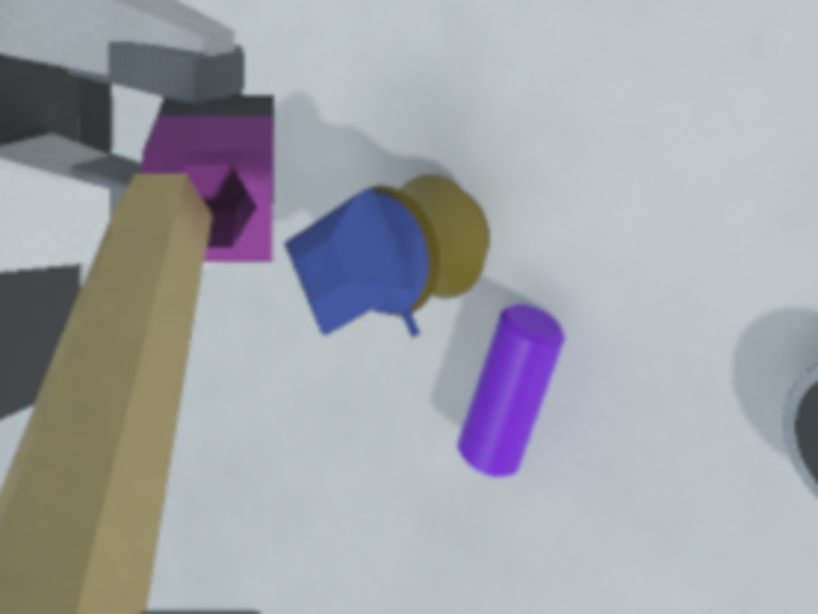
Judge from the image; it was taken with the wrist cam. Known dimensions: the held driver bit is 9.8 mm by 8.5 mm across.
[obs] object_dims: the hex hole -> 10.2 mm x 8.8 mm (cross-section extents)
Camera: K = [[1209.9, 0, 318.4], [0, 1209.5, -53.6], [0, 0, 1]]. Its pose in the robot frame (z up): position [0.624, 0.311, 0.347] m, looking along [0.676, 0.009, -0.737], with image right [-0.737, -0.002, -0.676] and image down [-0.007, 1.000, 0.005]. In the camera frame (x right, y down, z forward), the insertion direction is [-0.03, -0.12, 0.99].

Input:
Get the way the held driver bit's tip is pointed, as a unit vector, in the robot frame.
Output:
[0.69, -0.12, -0.71]

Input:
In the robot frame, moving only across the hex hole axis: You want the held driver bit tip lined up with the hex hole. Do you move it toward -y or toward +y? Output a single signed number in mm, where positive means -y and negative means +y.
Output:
-1.3

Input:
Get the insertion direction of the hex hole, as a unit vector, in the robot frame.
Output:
[0.69, -0.12, -0.71]

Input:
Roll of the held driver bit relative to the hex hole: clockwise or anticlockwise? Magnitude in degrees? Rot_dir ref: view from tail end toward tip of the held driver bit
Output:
0°

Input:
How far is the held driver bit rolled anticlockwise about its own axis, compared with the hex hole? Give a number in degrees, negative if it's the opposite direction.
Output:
0

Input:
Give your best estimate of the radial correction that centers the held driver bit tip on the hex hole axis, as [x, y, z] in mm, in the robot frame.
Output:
[-2.9, 1.3, -3.0]
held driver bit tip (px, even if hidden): (161, 213)
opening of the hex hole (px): (208, 206)
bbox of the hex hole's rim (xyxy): [161, 165, 254, 248]
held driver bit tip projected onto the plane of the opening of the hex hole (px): (167, 194)
